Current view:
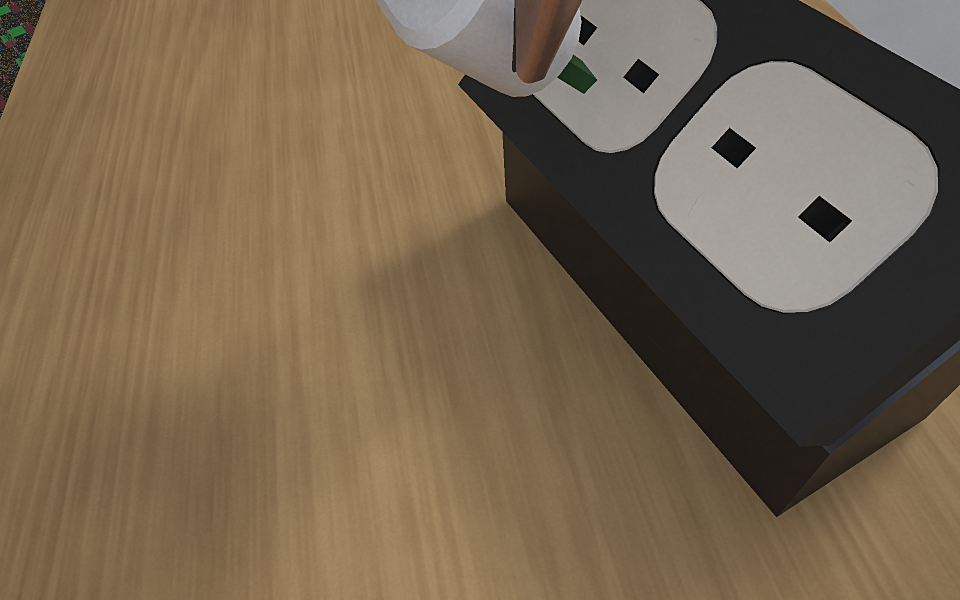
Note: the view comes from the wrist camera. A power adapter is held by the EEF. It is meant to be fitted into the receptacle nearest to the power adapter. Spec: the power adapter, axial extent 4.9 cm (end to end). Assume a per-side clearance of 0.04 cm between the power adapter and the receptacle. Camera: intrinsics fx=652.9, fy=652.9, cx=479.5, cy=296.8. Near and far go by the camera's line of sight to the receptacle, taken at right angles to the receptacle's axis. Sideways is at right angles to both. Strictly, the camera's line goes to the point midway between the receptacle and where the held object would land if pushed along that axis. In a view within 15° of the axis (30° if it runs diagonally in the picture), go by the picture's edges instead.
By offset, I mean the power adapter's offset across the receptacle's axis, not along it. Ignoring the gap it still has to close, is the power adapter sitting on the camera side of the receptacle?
No
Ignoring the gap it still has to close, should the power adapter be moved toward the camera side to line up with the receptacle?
Yes
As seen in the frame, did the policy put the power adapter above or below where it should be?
Below
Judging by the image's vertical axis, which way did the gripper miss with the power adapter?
Down
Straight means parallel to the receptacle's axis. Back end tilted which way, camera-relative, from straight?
Toward the camera.
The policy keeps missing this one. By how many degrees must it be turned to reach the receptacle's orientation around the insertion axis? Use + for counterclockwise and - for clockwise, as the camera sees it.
10°
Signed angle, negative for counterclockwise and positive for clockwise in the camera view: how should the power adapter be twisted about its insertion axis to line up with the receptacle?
-10°
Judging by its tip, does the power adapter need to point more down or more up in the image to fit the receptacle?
down
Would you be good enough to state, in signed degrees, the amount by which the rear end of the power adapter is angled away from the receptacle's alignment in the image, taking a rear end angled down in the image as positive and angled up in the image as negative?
+3°
